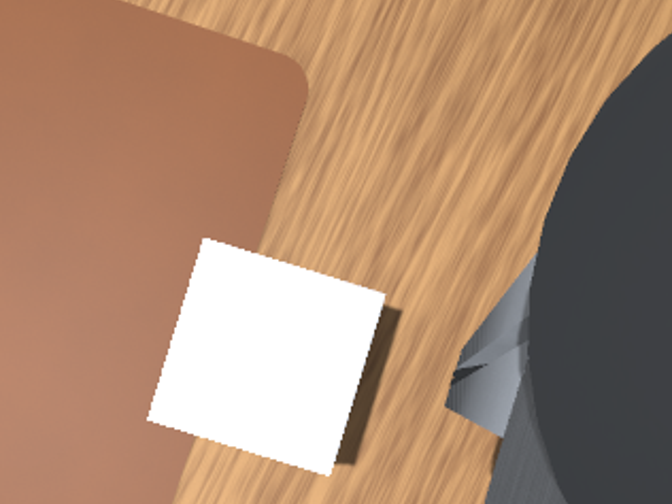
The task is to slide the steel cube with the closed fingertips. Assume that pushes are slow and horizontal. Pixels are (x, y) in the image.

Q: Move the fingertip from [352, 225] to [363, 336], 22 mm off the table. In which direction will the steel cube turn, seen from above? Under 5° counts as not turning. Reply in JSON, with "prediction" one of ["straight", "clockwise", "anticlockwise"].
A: {"prediction": "clockwise"}
